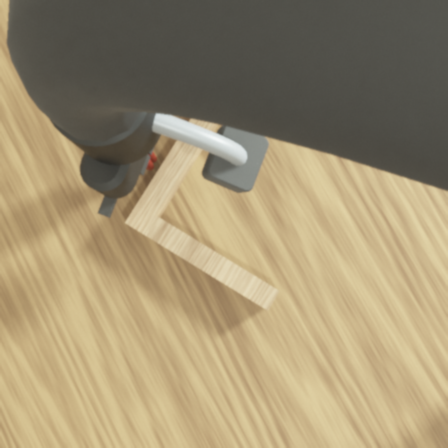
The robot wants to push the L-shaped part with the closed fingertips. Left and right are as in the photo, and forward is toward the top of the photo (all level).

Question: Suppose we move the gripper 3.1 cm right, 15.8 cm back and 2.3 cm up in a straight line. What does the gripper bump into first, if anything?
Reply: The L-shaped part
